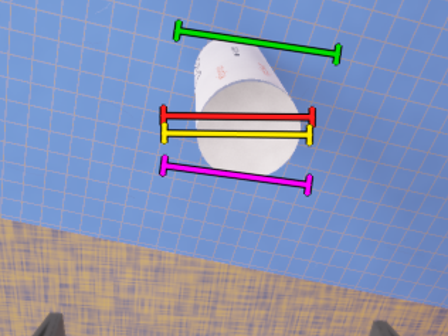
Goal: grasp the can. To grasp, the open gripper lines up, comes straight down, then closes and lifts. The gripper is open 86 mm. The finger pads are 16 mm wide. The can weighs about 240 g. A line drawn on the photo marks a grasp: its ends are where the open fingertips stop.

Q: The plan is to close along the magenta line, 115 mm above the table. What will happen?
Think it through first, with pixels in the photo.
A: Open fingertips: [163, 165] and [308, 185]
Way in: clear.
The fingers overlap it by 19 mm from their tips.
They meet a corner or a slope.
That's too steep for friction to hold.
Answer: It slips out as the fingers close.
